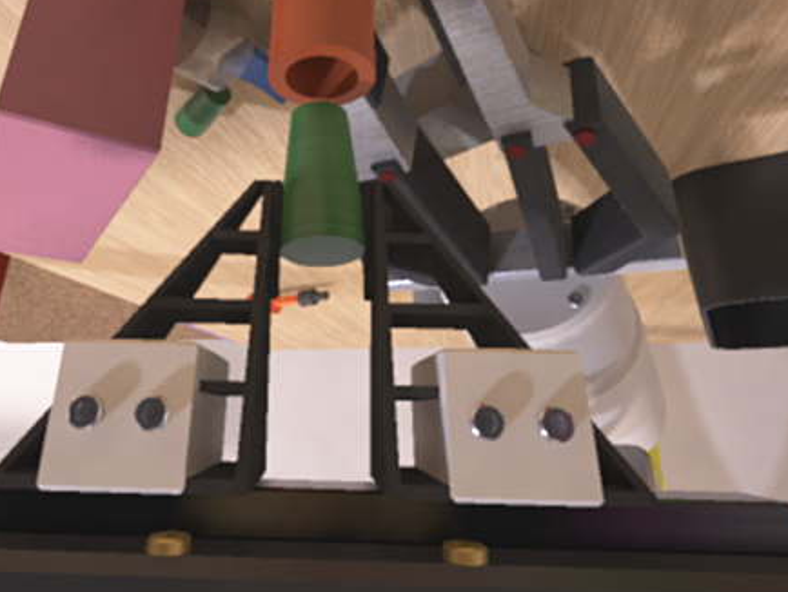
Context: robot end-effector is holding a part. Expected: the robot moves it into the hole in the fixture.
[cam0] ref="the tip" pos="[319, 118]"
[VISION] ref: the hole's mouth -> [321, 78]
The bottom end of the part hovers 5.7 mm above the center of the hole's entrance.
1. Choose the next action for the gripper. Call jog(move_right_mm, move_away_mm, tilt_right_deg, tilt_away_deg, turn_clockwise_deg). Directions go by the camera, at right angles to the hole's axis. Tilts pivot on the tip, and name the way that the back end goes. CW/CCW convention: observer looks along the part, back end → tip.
jog(0.3, -4.2, -2, 4, 0)
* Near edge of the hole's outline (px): [322, 55]
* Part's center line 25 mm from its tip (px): [322, 248]
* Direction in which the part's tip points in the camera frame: [-0.02, -0.87, 0.49]
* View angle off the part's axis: 54.7°
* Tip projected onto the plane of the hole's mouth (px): [319, 91]
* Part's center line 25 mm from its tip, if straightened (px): [316, 252]
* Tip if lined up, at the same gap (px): [320, 106]
